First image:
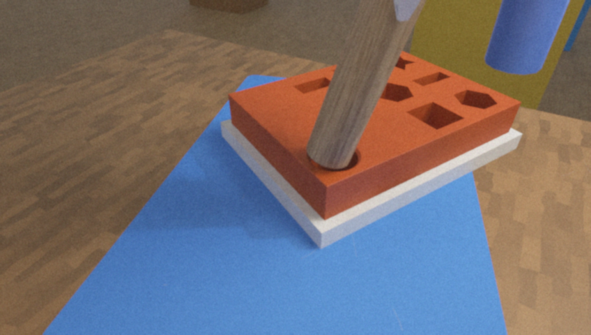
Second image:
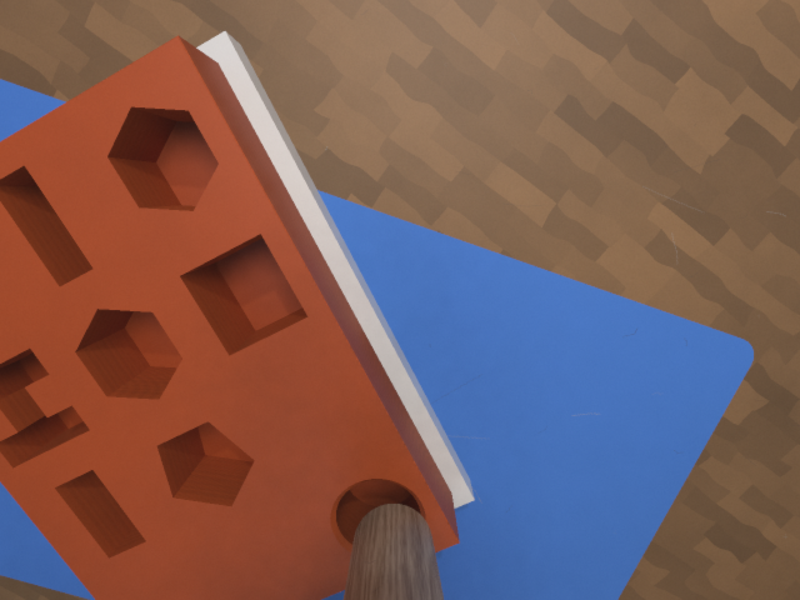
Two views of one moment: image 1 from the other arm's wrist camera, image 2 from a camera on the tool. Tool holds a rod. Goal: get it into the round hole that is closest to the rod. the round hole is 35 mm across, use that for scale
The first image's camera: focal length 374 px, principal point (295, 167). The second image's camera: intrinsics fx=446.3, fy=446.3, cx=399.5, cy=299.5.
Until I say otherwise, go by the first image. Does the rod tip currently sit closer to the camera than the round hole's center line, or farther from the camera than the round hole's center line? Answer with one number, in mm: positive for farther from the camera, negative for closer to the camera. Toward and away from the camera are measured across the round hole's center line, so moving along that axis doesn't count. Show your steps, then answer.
The first image: leading end at (326, 155), round hole at (333, 154)
The second image: leading end at (393, 541), round hole at (378, 520)
Let g be the gap along the axis, d the offset away from the first image's camera, and s the offset to the right in the first image
s ≈ -4.9 mm
In the first image it looks -1.1 mm out along the axis: 0.81 g + 0.58 d + 0.01 s = -1.1
In the second image it looks 6.7 mm across the axis (right is positive): -0.99 d + 0.14 s = 6.7
Solving: g = 4.0 mm, d = -7.5 mm
Answer: -7.5
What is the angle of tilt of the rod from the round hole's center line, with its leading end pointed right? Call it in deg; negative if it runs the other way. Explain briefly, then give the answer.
Leading end at (326, 155)
50 mm back along its center line: (353, 92)
If it were straight, that would be at (331, 89)
The difference has a component of 23.0 px right
At about 1.64 px/mm, that's 23.0 / 1.64 = 14.0 mm
Its tail end leans asin(14.0 / 50) = 16° that way, so its leading end points left
Answer: -16
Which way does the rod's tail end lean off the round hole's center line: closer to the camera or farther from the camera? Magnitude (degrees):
2° farther
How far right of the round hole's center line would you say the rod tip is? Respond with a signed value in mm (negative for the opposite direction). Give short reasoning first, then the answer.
Leading end at (326, 155), round hole at (333, 154)
Gap along the axis ≈ 4.0 mm
Pushed straight in, it lands at (326, 160)
Its miss has a component of 6.9 px left
Scale that way ≈ 1.42 px/mm
Offset = 6.9 / 1.42 = 4.9 mm
Answer: -4.9
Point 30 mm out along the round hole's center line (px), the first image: (336, 118)
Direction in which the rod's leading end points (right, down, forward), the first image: [-0.28, 0.76, 0.59]
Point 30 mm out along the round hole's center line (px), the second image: (373, 583)
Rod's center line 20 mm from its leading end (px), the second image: (393, 569)
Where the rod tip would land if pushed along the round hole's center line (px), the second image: (393, 534)
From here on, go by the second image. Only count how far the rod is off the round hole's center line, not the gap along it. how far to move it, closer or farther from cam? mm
closer, 6.0 mm
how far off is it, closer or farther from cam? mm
farther, 6.0 mm
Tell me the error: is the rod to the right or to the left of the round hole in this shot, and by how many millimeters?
To the right, 6.5 millimeters
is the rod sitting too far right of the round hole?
yes
